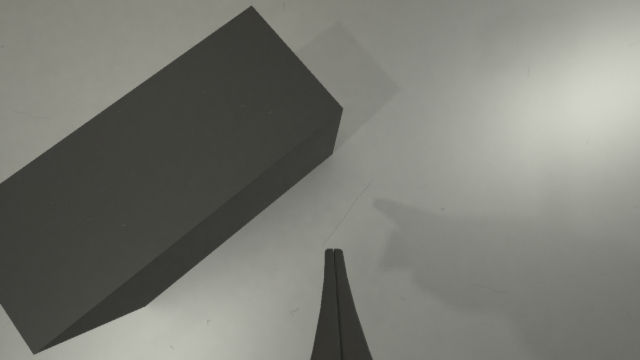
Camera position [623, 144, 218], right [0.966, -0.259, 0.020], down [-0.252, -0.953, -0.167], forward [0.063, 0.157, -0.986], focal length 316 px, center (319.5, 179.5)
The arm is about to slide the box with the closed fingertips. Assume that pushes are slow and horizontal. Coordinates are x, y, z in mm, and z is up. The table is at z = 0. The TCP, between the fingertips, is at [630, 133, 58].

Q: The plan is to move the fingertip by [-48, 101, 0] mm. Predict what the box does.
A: It slides, and turns counterclockwise by about 40° (seen from above).

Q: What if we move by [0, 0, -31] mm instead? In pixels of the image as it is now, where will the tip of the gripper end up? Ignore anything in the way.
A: [330, 248]

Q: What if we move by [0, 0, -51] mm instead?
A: [328, 247]
